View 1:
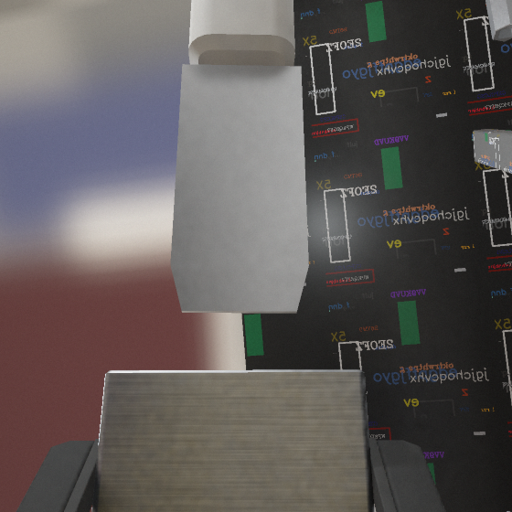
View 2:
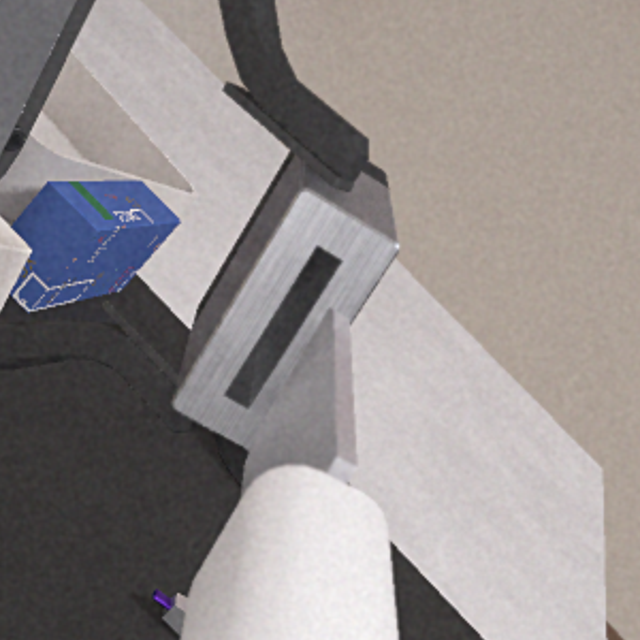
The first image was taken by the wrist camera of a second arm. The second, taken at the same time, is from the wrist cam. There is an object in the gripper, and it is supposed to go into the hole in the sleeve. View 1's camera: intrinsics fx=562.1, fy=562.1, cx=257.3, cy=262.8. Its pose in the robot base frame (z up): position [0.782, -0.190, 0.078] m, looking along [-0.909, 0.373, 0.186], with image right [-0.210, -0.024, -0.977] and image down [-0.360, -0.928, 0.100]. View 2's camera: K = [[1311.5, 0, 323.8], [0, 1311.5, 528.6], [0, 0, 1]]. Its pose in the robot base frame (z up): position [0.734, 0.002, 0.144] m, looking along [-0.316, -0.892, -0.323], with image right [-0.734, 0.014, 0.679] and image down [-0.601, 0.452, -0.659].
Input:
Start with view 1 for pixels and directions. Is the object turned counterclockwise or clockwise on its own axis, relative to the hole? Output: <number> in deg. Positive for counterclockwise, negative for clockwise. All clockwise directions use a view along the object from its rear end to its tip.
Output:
3

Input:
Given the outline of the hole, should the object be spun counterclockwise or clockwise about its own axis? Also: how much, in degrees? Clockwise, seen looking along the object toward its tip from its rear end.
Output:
clockwise, 3°

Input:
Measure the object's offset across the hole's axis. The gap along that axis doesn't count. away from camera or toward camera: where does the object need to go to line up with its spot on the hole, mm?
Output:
toward camera, 2.8 mm

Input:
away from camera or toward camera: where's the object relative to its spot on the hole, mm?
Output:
away from camera, 2.8 mm

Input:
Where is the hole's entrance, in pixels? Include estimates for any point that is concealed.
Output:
(237, 379)

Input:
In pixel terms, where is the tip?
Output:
(239, 312)

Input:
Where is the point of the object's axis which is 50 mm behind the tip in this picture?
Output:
(241, 72)

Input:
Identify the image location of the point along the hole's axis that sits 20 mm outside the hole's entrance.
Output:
(238, 260)

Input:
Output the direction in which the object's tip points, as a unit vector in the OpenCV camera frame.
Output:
[0.00, 0.93, -0.37]

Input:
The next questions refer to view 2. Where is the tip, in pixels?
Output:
(297, 370)

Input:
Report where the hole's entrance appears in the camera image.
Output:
(281, 329)

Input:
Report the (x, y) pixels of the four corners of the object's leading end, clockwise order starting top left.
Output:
(328, 307), (336, 311), (266, 431), (259, 427)

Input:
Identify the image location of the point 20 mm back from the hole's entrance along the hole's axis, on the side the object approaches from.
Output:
(276, 382)

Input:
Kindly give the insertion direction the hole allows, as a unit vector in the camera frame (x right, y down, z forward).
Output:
[0.00, -0.47, 0.88]

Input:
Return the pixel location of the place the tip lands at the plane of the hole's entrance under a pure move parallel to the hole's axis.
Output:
(298, 340)

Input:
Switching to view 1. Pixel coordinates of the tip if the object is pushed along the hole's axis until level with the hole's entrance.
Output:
(238, 382)
